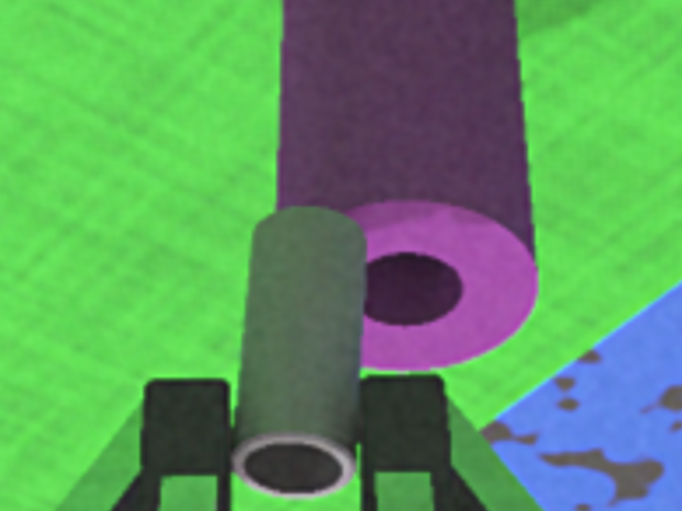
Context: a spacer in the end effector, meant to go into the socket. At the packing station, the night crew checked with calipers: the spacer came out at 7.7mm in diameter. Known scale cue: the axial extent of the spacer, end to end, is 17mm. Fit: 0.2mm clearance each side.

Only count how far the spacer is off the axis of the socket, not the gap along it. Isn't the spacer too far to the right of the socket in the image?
No
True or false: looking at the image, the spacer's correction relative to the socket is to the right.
True
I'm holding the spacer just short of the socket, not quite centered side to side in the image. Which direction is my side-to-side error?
Leftward.
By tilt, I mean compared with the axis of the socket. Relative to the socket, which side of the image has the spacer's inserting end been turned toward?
Right
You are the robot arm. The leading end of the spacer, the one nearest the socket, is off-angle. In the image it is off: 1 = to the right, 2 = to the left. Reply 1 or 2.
1
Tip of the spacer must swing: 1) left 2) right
1
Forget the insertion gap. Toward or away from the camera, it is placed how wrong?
Too much toward the camera
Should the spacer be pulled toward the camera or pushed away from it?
pushed
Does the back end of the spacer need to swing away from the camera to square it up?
No
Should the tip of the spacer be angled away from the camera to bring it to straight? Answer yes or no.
yes
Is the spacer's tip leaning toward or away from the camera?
It's leaning toward the camera.
